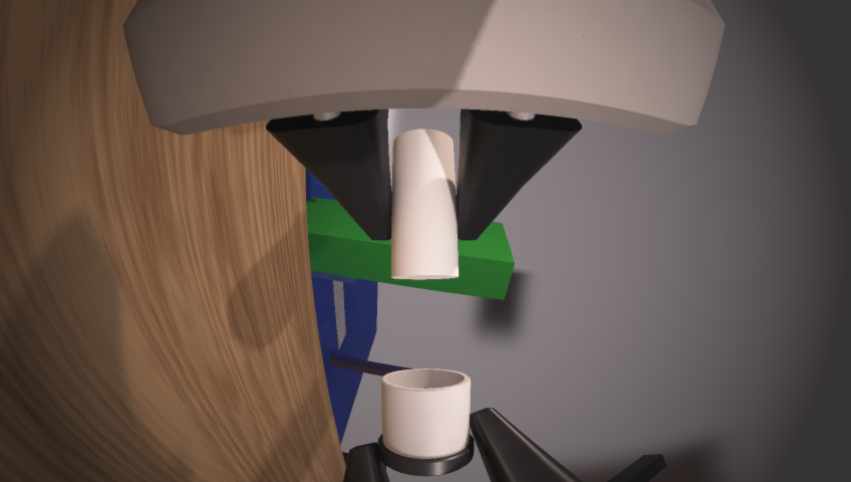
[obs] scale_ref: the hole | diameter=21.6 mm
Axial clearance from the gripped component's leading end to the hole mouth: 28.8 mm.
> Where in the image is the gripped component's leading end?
[424, 277]
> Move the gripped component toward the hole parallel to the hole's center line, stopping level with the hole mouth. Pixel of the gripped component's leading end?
[425, 374]
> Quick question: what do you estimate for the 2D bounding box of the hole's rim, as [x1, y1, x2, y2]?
[387, 369, 464, 388]
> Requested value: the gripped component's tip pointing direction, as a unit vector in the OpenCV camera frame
[0.01, 0.98, -0.18]
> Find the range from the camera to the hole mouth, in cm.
8.9 cm
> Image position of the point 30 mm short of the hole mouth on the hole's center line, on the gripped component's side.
[425, 272]
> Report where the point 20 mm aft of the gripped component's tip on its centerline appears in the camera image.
[424, 211]
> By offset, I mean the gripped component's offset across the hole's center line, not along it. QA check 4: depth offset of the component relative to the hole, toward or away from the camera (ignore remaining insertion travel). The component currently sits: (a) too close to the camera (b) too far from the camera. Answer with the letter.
b
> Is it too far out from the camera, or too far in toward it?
Too far out from the camera, 4.6 mm.
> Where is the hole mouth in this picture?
[425, 377]
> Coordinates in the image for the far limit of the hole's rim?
[425, 369]
